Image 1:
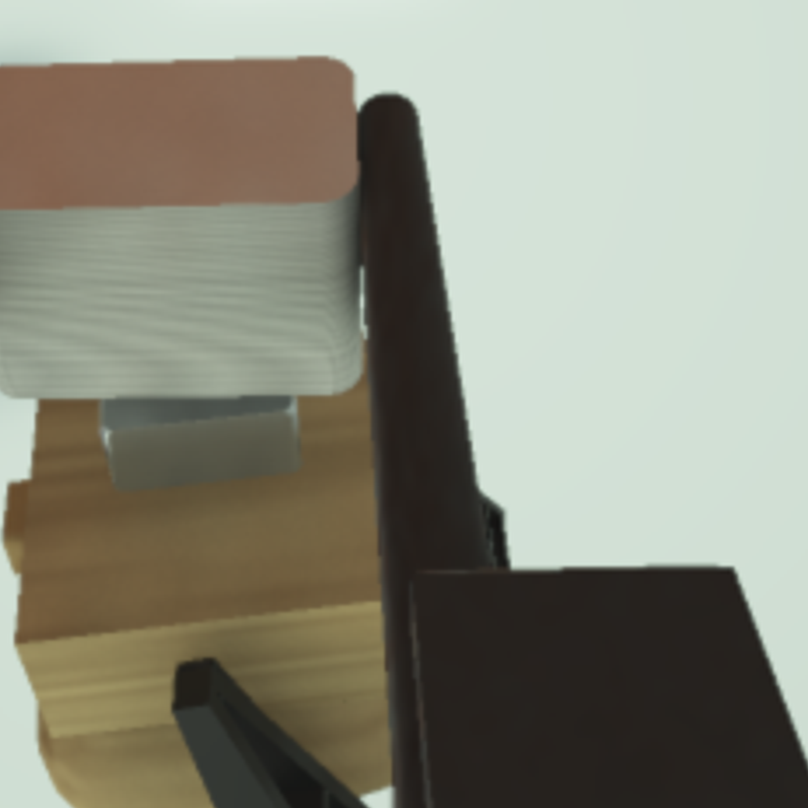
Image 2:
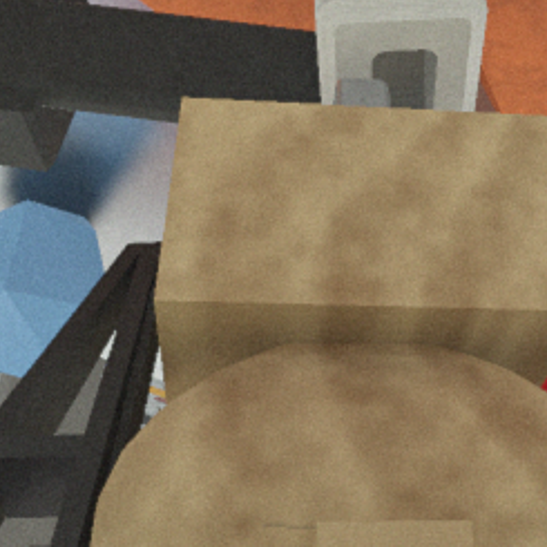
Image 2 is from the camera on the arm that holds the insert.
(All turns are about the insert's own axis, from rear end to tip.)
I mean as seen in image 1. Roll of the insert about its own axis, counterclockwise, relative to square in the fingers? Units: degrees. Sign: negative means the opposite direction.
6.7
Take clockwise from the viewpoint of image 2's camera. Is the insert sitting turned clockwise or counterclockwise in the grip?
clockwise
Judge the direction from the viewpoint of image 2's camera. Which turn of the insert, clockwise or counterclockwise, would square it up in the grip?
counterclockwise
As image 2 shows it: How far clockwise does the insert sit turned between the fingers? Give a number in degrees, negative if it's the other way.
6.7
